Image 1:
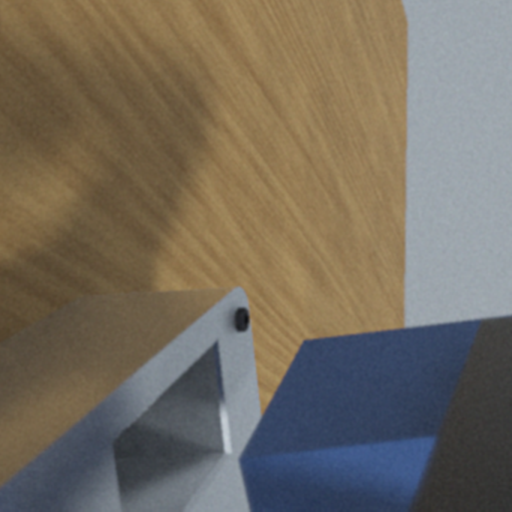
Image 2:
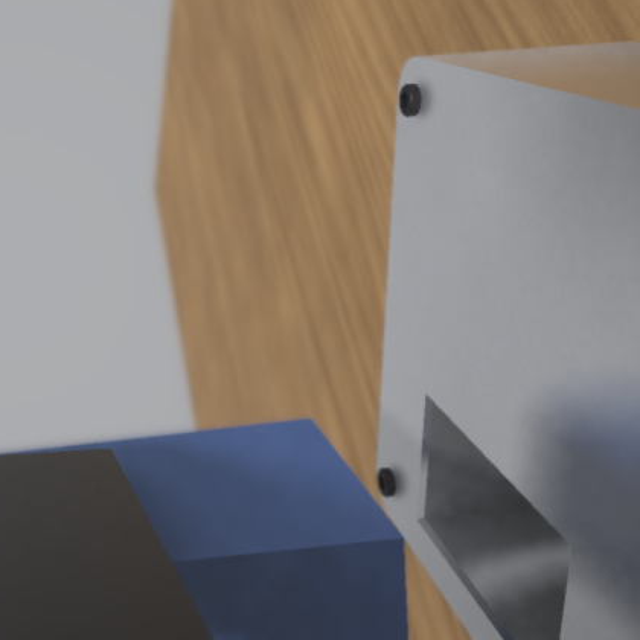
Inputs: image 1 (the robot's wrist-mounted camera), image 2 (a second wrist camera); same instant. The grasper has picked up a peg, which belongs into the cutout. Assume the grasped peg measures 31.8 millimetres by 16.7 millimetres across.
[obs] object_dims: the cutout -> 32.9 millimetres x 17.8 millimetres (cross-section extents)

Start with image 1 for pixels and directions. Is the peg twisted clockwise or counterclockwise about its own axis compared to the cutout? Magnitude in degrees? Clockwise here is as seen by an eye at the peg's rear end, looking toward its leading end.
5° counterclockwise

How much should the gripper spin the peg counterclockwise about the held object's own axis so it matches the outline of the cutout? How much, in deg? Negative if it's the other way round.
-5

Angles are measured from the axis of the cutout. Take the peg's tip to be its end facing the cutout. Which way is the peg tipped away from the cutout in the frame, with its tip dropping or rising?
dropping

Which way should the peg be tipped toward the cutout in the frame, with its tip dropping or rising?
rising

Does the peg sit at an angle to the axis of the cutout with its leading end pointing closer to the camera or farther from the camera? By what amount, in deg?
1° farther

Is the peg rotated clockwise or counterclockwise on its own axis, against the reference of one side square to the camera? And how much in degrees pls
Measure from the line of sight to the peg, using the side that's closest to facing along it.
30° counterclockwise
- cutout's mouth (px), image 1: (181, 448)
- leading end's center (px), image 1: (286, 446)
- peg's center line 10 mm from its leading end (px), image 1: (358, 438)
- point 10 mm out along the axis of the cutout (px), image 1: (252, 444)
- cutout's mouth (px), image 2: (480, 530)
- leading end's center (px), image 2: (354, 534)
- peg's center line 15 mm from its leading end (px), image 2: (226, 548)
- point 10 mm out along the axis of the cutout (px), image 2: (394, 535)
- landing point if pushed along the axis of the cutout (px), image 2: (481, 527)
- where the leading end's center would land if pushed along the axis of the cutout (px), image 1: (181, 452)
